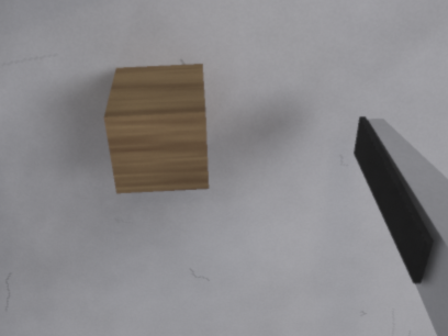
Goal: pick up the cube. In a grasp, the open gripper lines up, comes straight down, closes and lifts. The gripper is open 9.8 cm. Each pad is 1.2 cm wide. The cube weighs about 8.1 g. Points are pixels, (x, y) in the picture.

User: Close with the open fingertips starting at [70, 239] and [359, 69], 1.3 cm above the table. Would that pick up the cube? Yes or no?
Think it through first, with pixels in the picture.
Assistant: Way in: clear.
The fingers overlap it by 1.1 cm from their tips.
They only catch its edge, so the first finger pushes it aside.
Answer: No
